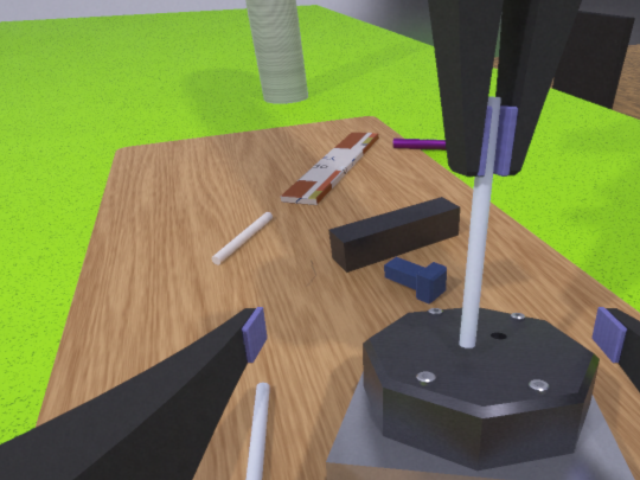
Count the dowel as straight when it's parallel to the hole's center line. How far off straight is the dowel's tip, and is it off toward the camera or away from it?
4.0°, toward the camera

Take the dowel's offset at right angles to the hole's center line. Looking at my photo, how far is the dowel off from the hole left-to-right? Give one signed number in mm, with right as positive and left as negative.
-8.3 mm

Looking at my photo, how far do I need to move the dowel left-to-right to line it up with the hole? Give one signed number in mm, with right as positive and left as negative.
+8.3 mm

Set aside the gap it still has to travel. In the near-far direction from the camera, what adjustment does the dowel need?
Move it farther from the camera.

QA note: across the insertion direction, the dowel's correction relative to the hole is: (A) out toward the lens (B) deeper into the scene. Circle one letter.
B

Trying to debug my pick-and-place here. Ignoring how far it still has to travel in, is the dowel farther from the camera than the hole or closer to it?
Closer
